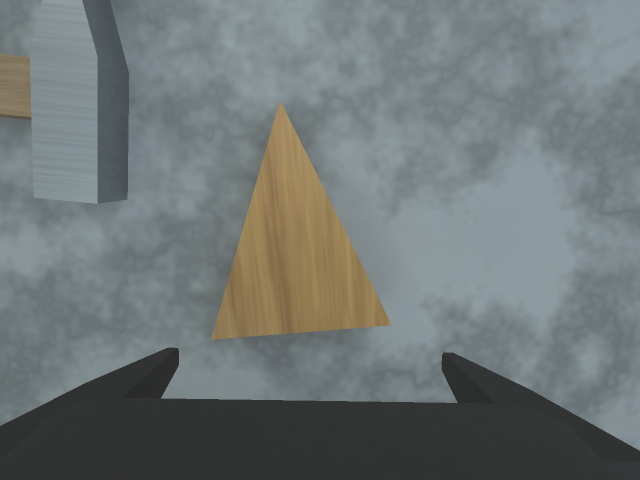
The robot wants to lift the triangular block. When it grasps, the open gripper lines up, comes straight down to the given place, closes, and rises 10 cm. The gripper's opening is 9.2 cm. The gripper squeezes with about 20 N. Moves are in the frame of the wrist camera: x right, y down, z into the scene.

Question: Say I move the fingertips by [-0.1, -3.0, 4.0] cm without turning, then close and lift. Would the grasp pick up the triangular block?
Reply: Yes

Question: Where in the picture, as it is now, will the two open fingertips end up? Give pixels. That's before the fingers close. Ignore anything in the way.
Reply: [208, 263] and [411, 267]

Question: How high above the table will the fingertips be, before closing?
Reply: 1.1 cm

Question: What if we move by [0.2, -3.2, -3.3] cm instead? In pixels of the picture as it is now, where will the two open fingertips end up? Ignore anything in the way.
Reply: [141, 270] and [489, 277]

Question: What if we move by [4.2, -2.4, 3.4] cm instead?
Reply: [302, 278] and [512, 282]

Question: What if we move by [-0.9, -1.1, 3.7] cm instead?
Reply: [189, 305] and [395, 309]

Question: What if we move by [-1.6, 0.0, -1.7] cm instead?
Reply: [107, 372] and [408, 377]

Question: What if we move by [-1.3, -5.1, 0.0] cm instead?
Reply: [141, 209] and [405, 215]
